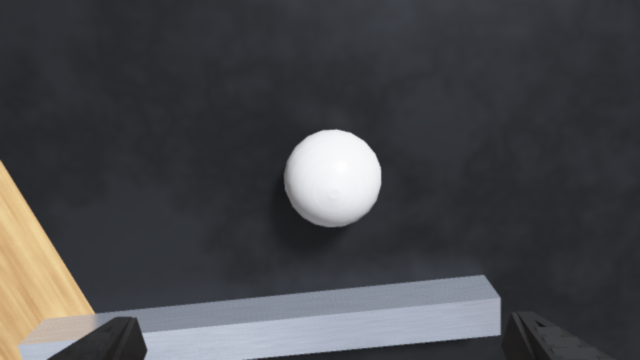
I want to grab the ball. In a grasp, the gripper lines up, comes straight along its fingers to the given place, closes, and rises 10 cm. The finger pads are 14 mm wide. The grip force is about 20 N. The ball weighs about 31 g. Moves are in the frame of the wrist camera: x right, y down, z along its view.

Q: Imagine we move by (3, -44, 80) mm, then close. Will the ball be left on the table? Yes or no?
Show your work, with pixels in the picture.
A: Open fingertips: (217, 180) and (441, 177)
Their height above the table: 27 mm
Way in: clear.
The fingers overlap it by 20 mm from their tips.
Width at the pads: 45 mm
Once gripped, the pads press on it about 10° from head-on.
Weight: about 31 g
Center of mass: (332, 178)
The pads can hold that.
Answer: No
